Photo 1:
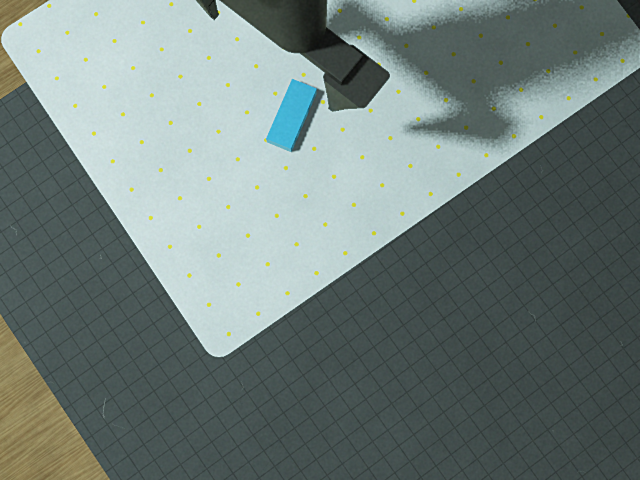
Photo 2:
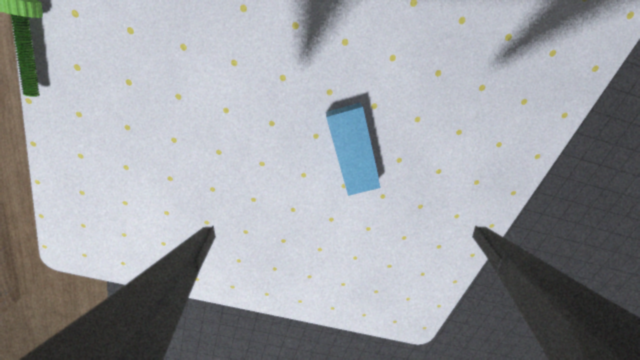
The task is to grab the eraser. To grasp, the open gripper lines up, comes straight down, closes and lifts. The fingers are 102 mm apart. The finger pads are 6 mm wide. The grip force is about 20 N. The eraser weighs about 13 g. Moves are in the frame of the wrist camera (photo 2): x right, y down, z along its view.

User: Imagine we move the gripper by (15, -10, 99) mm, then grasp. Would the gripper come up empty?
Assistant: Yes
